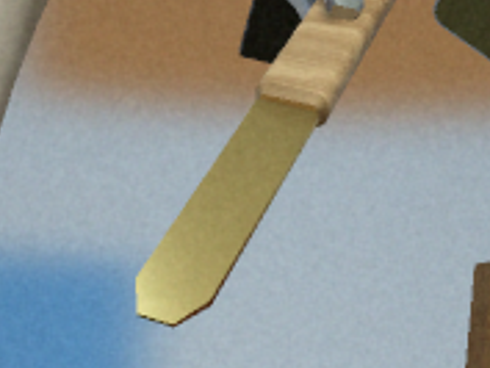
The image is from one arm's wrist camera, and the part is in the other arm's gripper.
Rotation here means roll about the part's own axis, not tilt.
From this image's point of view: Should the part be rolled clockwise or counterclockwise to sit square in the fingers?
clockwise
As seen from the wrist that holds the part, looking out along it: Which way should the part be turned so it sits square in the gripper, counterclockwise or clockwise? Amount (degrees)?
counterclockwise, 17°
